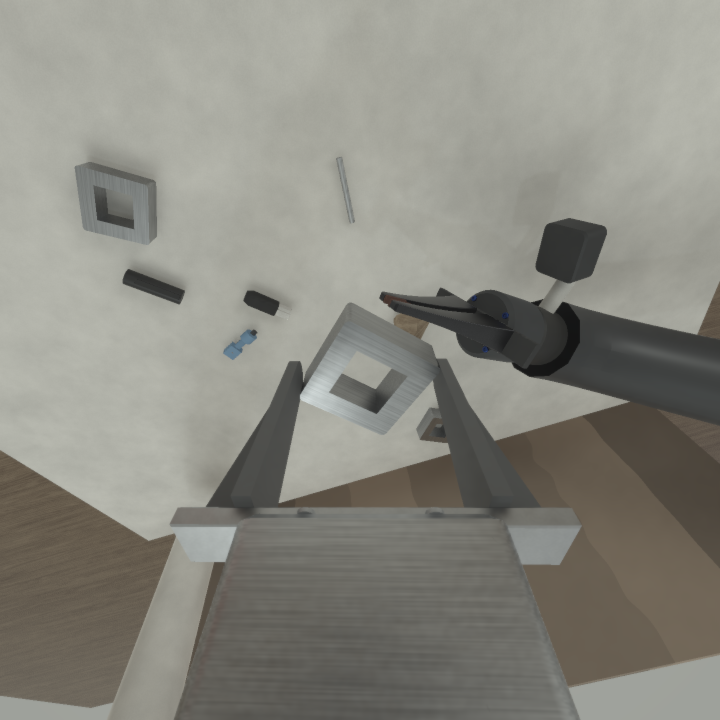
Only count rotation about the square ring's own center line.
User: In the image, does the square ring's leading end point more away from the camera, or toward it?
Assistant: Away
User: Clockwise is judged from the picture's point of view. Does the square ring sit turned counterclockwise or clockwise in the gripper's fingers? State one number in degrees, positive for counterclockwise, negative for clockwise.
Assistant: -32
